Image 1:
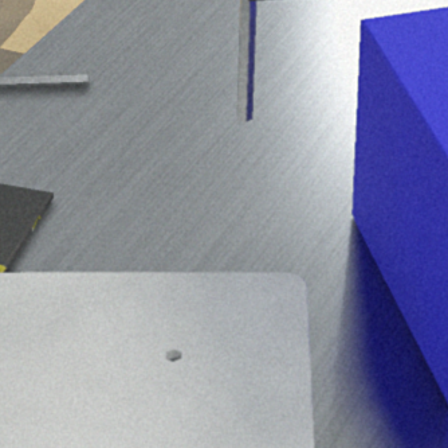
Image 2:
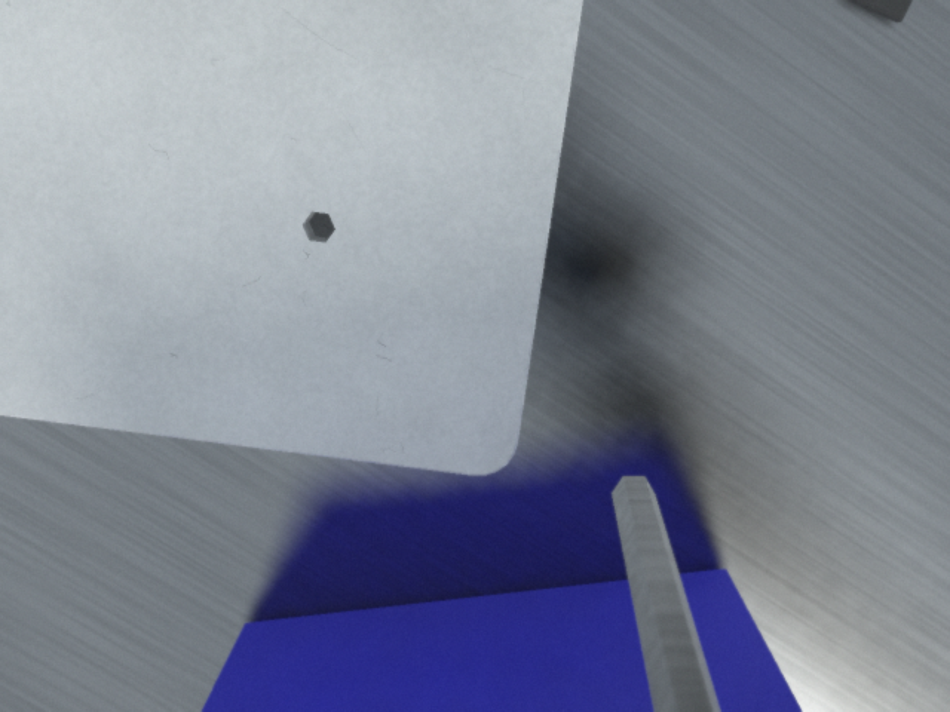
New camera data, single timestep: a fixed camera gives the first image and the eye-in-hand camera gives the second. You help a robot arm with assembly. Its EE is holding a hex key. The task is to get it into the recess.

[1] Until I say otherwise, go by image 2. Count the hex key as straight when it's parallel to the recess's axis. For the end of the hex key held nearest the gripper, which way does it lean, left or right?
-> left
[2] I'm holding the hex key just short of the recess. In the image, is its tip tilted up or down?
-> Up
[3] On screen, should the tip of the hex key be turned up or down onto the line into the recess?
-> down
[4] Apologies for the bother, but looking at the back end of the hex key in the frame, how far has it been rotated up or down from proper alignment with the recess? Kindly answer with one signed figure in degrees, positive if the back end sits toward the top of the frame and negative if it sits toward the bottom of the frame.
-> -2°
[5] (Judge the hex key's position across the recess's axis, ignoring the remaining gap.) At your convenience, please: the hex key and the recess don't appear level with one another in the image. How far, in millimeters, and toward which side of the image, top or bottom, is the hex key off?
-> Toward the bottom, 21 mm
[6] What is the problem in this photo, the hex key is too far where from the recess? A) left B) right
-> B
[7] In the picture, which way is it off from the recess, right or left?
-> right
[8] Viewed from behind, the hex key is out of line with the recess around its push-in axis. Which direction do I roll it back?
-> Clockwise
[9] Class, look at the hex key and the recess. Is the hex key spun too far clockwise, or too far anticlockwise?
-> anticlockwise
